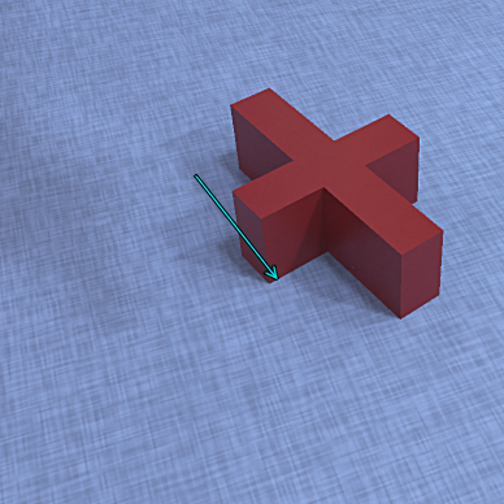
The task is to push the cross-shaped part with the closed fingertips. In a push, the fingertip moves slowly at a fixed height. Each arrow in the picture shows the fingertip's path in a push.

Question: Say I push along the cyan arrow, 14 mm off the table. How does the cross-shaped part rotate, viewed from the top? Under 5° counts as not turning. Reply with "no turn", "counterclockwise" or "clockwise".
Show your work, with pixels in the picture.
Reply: The push goes from (195, 175) to (276, 277).
In the picture, it goes mostly down.
The center of mass is at (330, 196). Projected to the push's height, it's at (331, 201).
The push's line passes left of the center of mass.
Pushing down, left of the center of mass, turns it counterclockwise.
Answer: counterclockwise
